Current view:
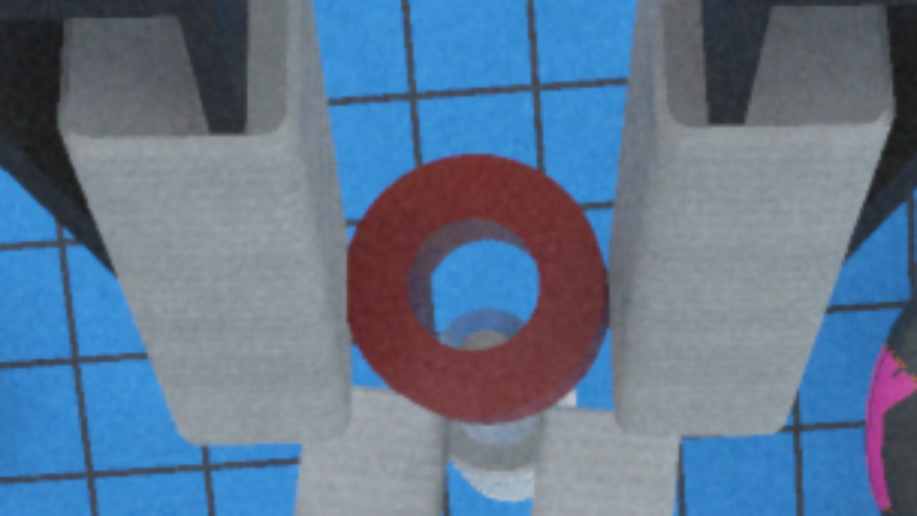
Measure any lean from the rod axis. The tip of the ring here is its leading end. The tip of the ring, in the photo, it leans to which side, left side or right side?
right
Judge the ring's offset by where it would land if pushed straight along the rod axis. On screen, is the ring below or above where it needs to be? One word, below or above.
above
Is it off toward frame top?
Yes
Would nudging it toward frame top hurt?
Yes
